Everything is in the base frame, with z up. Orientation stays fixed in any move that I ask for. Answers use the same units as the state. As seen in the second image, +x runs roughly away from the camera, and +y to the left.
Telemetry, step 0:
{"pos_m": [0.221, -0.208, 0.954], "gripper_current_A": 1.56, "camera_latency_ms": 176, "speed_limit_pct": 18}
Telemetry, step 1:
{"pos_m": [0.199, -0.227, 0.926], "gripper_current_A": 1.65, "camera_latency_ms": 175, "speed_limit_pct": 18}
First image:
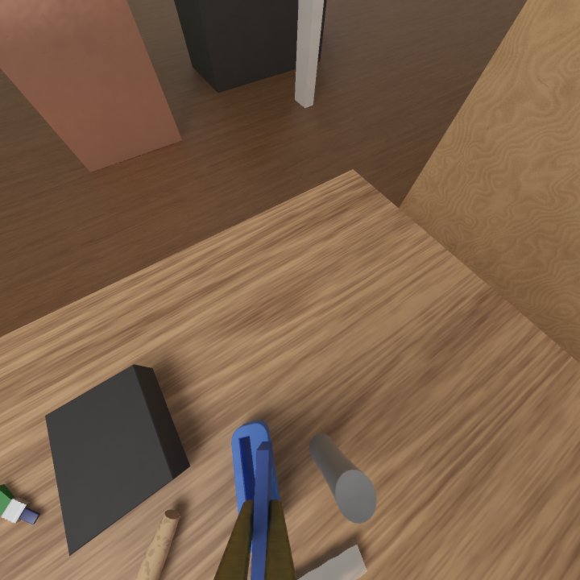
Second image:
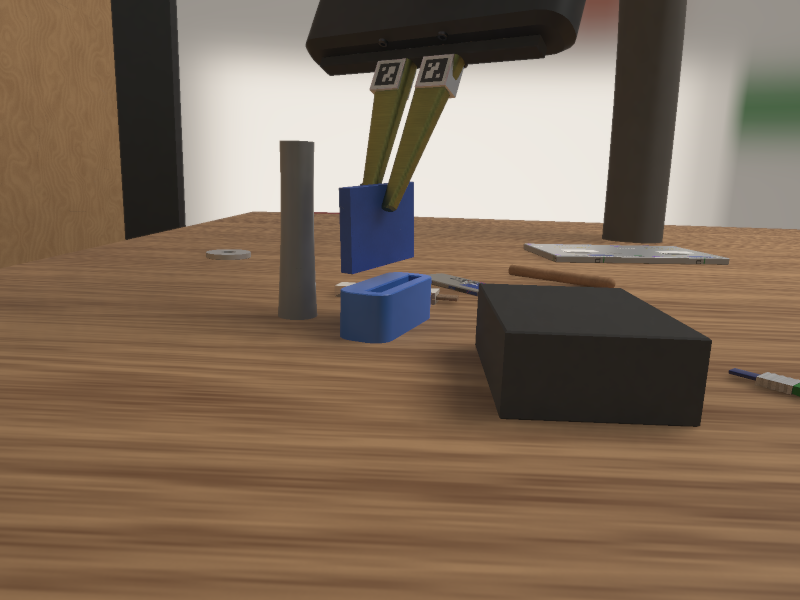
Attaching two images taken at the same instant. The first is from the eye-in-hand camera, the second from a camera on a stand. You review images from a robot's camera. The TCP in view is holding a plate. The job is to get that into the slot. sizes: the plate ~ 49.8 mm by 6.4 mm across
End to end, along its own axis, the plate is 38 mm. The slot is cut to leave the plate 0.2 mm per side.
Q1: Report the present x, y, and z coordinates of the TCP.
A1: [0.199, -0.227, 0.926]
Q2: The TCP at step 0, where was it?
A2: [0.221, -0.208, 0.954]
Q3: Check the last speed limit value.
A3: 18%
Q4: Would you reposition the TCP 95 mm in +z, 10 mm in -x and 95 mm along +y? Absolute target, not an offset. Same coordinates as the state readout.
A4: [0.189, -0.132, 1.021]
